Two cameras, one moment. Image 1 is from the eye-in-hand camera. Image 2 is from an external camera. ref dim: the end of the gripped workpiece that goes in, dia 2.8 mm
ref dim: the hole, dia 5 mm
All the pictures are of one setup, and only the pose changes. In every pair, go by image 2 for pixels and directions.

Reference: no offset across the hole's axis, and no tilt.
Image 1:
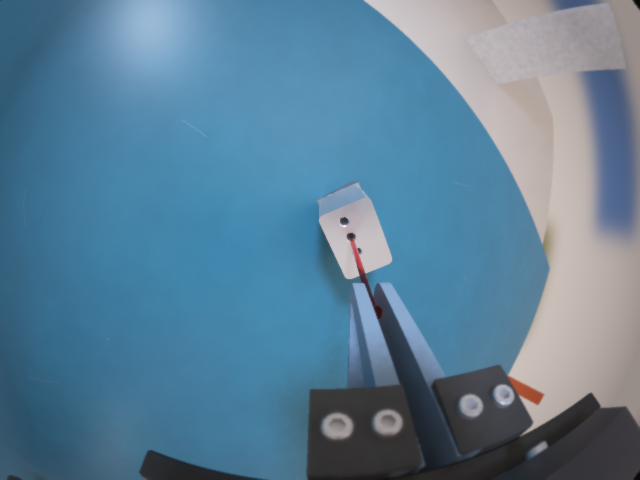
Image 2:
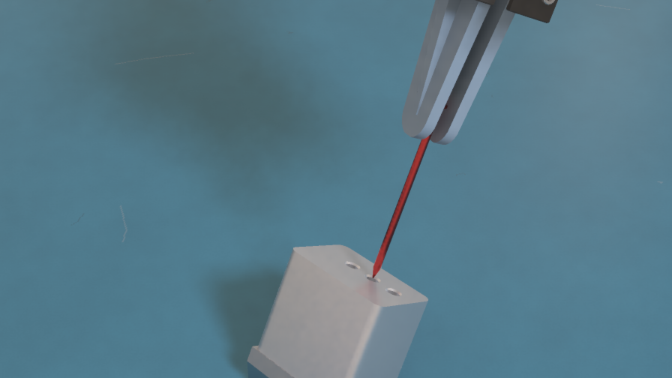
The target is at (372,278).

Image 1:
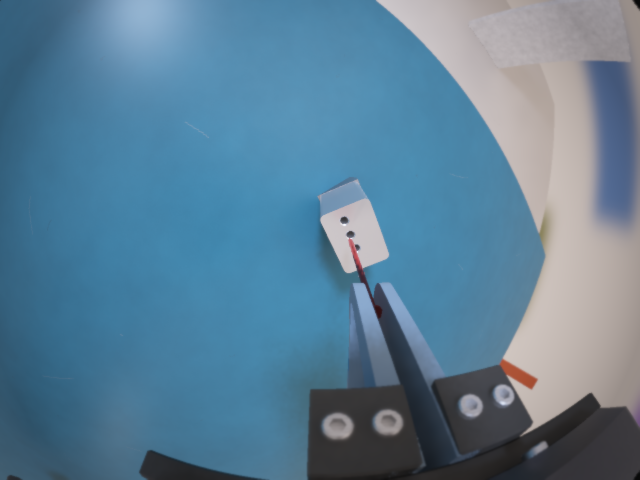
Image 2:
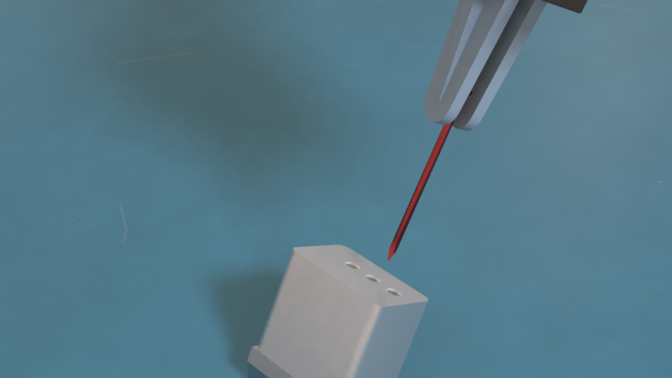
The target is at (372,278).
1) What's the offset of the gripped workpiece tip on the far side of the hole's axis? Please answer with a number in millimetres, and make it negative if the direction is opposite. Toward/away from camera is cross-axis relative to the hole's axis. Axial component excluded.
-1.1
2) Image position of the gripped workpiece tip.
(388,260)
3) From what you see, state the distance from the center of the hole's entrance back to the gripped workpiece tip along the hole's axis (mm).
9.1 mm

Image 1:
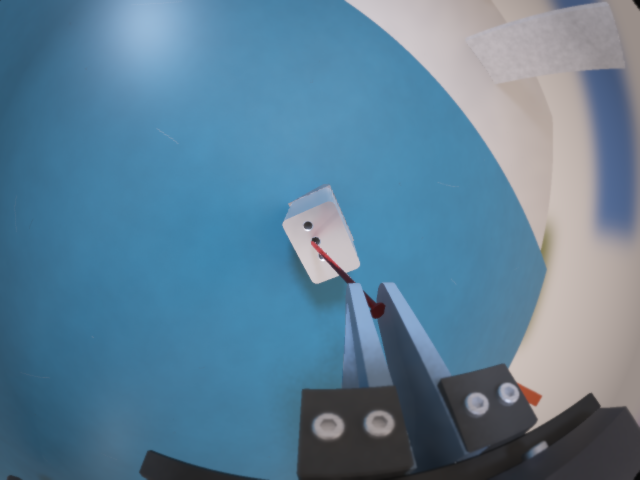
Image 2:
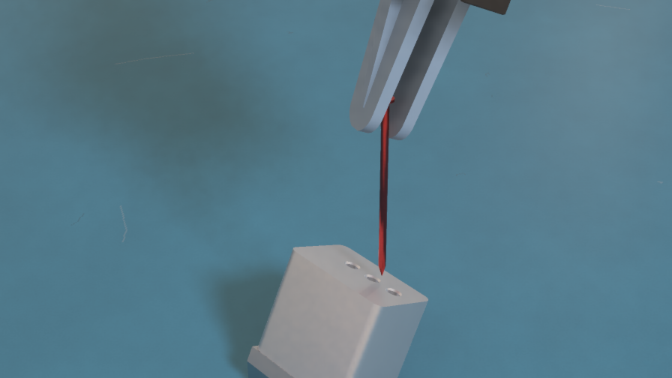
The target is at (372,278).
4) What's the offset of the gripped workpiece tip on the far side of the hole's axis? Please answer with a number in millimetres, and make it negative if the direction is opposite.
0.6
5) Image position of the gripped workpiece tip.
(381,275)
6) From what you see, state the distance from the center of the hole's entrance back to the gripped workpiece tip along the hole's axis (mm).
2.2 mm

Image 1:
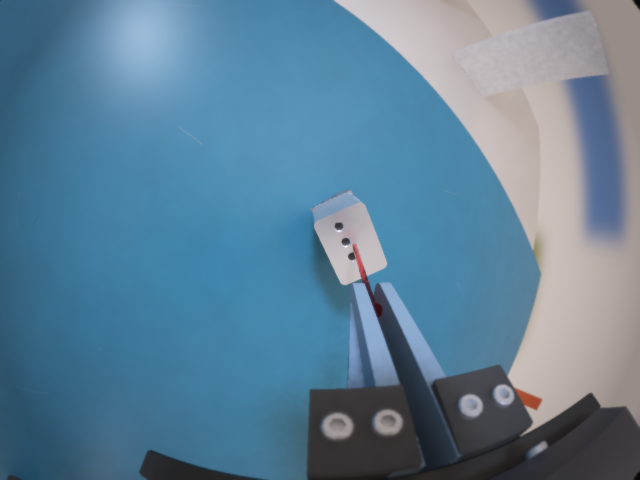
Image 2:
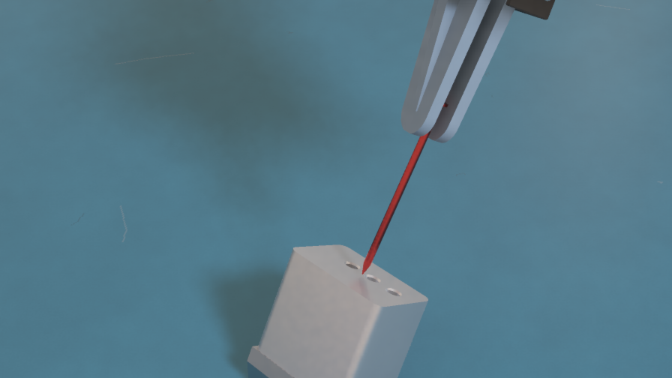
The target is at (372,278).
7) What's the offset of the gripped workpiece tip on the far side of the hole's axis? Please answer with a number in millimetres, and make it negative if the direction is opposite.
-2.1
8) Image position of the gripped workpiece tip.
(362,274)
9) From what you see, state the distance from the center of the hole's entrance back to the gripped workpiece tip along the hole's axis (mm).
0.9 mm
